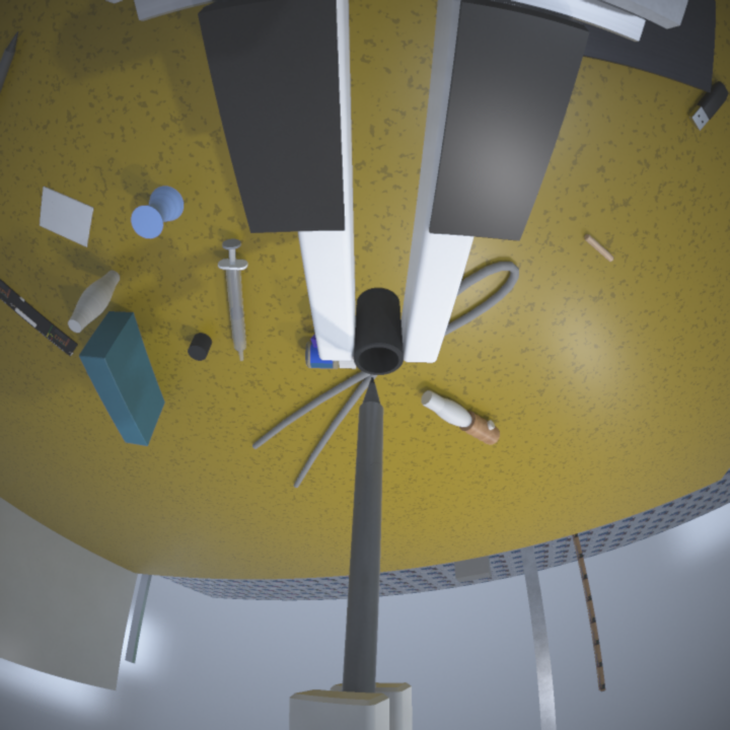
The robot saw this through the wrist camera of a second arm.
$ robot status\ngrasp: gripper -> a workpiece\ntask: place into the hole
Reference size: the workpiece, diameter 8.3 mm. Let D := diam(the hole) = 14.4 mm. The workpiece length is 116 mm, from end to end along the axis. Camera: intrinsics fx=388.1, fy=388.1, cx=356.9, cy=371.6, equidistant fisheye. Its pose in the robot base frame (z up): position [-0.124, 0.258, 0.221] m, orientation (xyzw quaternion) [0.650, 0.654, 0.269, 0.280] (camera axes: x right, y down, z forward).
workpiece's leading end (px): (372, 377)
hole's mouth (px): (378, 360)
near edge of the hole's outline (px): (378, 347)
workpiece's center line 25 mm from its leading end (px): (370, 437)
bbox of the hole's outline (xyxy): [358, 347, 398, 373]
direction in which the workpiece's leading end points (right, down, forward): [0.05, -0.76, 0.65]
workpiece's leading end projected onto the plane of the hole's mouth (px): (372, 369)
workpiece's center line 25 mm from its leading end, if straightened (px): (371, 439)
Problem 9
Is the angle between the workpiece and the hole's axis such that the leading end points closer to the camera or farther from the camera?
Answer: farther
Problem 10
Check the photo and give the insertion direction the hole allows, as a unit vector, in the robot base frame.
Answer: [-0.11, 0.01, -0.99]
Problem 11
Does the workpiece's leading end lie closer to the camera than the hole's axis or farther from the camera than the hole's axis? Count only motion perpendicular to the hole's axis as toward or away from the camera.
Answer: farther
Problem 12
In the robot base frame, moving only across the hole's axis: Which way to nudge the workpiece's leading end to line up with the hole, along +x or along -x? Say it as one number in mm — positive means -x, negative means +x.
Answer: +5.1
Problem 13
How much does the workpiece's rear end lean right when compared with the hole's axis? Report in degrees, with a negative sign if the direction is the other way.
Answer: -1.1
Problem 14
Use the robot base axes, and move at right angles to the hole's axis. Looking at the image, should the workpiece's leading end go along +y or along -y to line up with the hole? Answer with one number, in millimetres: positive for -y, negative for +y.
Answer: -2.1
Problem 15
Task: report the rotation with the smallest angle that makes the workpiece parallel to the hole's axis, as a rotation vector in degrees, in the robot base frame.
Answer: [-1, 2, 0]
